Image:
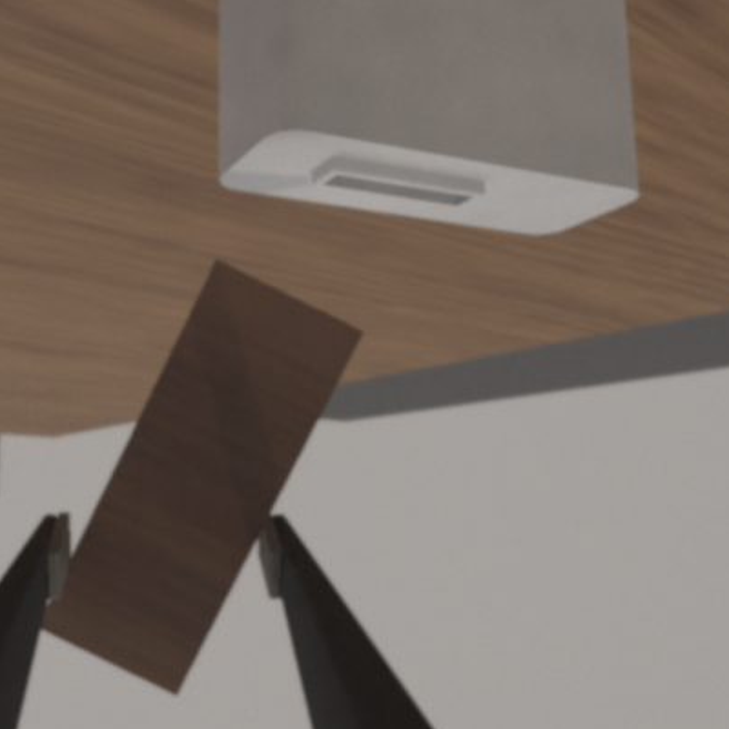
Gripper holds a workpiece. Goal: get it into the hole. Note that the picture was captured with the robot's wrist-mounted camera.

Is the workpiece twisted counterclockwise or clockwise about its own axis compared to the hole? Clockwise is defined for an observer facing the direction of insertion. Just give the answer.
counterclockwise
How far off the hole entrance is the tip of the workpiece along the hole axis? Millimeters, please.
21.3 mm
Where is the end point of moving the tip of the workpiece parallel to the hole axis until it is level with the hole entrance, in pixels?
(287,186)
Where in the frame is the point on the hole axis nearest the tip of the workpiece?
(403,299)
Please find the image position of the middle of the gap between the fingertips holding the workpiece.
(164,533)
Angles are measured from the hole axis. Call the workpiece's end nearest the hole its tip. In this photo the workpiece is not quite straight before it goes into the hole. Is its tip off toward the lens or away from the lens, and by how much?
Toward the lens, 10°
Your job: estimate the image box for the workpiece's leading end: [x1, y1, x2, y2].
[216, 259, 364, 331]
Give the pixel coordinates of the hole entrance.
(399,191)
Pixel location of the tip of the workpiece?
(289,295)
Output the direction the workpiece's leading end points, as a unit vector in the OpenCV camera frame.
[0.44, -0.89, -0.11]
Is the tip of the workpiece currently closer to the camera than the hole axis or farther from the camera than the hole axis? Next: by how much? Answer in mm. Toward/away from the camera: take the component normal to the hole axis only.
6.4 mm closer
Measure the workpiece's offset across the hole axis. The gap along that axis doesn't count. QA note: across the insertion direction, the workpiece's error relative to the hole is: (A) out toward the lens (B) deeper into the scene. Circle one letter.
A
